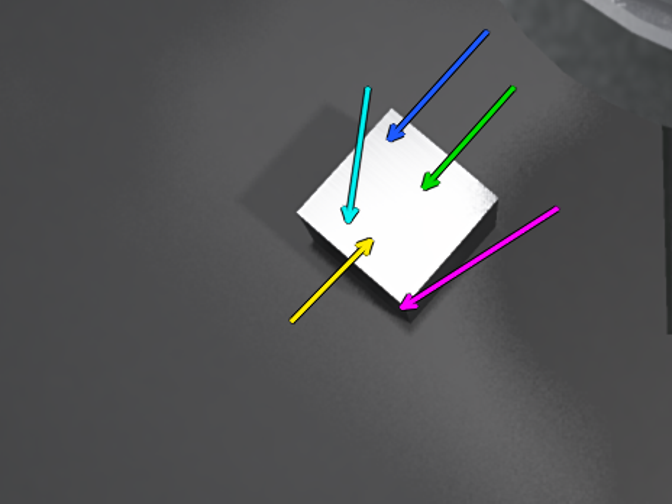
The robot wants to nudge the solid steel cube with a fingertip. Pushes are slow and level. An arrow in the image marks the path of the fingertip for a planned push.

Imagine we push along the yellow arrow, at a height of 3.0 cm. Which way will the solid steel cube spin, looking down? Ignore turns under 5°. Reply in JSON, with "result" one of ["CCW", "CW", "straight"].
{"result": "straight"}
